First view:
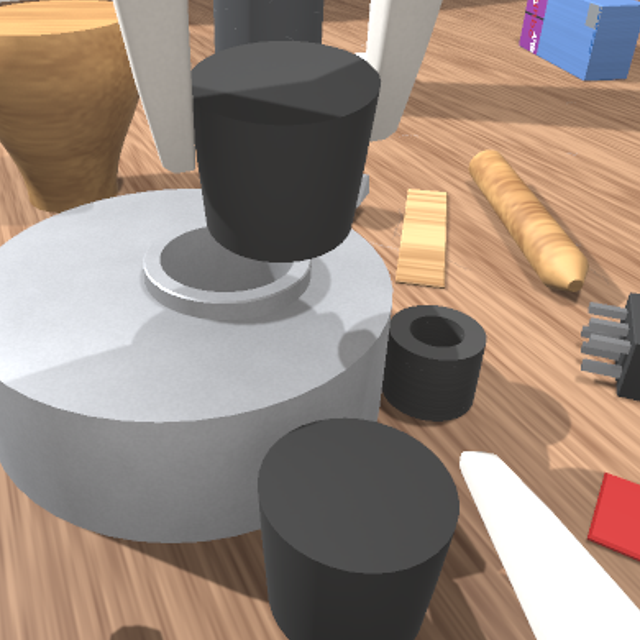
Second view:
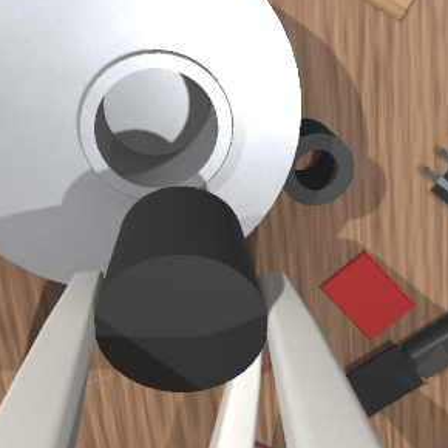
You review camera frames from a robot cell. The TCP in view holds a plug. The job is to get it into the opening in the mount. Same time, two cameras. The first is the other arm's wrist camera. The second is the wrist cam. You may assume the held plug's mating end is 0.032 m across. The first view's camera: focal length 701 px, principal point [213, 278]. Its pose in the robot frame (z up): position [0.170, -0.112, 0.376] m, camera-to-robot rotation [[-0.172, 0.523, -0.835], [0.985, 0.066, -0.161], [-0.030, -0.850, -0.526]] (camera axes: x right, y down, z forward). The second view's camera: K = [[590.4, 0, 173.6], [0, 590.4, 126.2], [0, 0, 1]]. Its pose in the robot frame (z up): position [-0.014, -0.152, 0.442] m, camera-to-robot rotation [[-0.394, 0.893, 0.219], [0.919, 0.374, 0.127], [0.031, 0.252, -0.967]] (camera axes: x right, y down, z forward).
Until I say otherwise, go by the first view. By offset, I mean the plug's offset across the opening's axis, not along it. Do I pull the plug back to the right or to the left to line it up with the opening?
left
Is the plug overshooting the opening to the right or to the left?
right
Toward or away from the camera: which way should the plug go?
Away from the camera
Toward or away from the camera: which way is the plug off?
Toward the camera
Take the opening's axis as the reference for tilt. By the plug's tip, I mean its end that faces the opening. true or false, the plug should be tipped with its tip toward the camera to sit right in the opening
true
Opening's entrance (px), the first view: [227, 255]
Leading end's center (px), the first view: [278, 216]
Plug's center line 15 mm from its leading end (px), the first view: [280, 152]
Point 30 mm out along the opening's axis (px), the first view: [224, 138]
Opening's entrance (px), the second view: [156, 129]
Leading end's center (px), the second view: [180, 240]
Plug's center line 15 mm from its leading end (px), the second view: [180, 279]
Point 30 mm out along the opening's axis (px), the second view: [156, 165]
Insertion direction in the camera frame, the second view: [-0.03, -0.25, 0.97]
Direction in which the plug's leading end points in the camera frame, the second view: [0.01, -0.39, 0.92]
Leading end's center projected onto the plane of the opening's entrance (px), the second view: [177, 207]
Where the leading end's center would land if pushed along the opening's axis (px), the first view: [276, 300]
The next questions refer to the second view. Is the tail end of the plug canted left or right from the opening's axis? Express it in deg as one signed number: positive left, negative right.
+2.9
